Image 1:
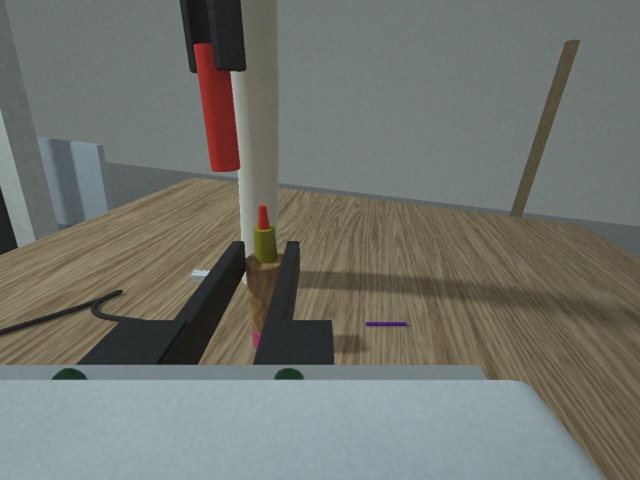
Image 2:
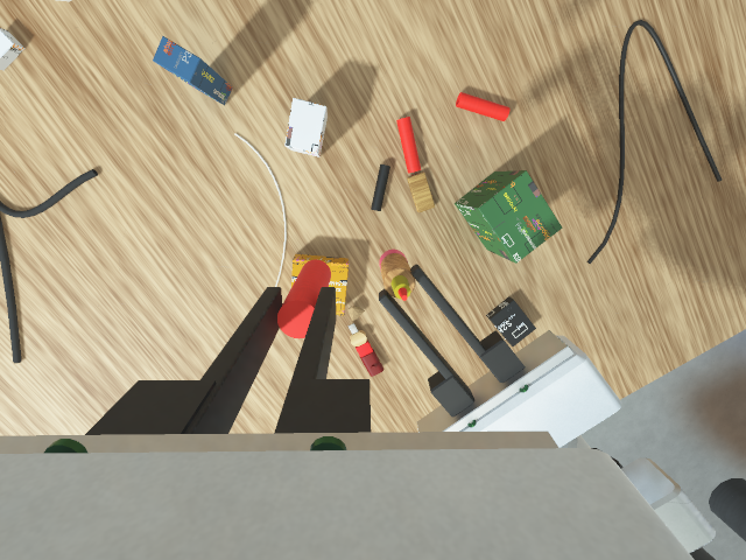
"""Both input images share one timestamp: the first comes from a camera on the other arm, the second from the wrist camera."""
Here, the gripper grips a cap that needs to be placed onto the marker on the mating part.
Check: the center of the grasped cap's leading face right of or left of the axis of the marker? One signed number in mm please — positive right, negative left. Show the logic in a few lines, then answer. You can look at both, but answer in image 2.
Leading end at (316, 274), marker at (404, 298)
Gap along the axis ≈ 6.1 mm
Pushed straight on, it lands at (317, 270)
Its miss has a component of 86.0 px left
Scale that way ≈ 2.11 px/mm
Offset = 86.0 / 2.11 = 40.8 mm
Final answer: -40.8

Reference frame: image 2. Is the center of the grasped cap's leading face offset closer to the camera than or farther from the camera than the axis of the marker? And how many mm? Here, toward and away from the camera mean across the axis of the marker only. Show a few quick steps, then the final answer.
Image 2: leading end at (316, 274), marker at (404, 298)
Image 1: leading end at (226, 169), marker at (262, 205)
Let g be the gap along the axis, d the offset away from image 2's camera, and s the offset to the right in image 2
s ≈ -40.8 mm
In image 2 it looks -22.6 mm out along the axis: 0.37 g + 0.89 d + 0.27 s = -22.6
In image 1 it looks 18.1 mm out along the axis: 0.95 g - 0.2 d - 0.22 s = 18.1
Solving: g = 6.3 mm, d = -15.6 mm
Final answer: Closer, 15.6 mm

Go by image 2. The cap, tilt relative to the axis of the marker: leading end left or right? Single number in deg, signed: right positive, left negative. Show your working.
Leading end at (316, 274)
50 mm back along its center line: (298, 318)
If it were straight, that would be at (301, 318)
The difference has a component of 2.8 px left
At about 3.04 px/mm, that's 2.8 / 3.04 = 0.9 mm
Its back end leans asin(0.9 / 50) = 1° that way, so its leading end points right
Final answer: 1

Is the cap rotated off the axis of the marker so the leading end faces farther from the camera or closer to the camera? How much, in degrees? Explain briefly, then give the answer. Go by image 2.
If it were straight, the cap would be seen about 18° from end-on
It's seen about 18° from end-on
Its back end leans 18 - 18 = 0°
Final answer: 0°
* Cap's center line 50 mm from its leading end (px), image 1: (211, 48)
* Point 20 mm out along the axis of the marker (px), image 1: (258, 151)
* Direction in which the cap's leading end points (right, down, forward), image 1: [0.01, 0.92, 0.39]
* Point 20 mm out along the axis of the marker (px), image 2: (409, 314)
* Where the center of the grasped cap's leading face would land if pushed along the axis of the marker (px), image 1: (227, 182)

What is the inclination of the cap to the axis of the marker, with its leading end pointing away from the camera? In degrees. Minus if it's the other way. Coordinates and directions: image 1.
-1

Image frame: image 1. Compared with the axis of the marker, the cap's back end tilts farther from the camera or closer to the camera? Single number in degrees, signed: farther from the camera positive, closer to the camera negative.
1

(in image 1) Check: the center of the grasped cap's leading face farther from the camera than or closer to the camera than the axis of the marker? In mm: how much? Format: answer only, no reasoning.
Farther, 41.5 mm

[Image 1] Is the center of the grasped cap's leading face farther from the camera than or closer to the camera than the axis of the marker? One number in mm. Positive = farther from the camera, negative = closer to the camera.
41.5
